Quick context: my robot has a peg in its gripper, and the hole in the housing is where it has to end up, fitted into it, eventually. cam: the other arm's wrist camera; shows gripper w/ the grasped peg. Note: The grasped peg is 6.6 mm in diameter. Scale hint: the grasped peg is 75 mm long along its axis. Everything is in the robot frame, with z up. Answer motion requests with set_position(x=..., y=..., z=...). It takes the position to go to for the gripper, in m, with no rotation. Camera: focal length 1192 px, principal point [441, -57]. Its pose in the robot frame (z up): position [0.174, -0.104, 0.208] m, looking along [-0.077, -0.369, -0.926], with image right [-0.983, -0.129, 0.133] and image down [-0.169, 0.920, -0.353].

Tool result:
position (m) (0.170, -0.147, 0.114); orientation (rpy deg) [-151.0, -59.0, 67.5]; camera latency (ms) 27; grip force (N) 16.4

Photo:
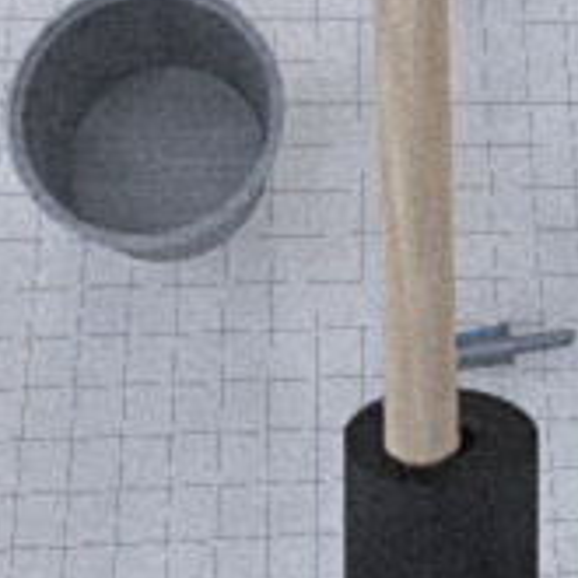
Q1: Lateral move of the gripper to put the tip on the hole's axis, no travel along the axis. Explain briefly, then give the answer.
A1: Now at (0.170, -0.147, 0.114)
Move by (-0.002, -0.002, -0.004)
x: 0.170 - 0.002 = 0.168
y: -0.147 - 0.002 = -0.149
z: 0.114 - 0.004 = 0.110
Final answer: set_position(x=0.168, y=-0.149, z=0.110)
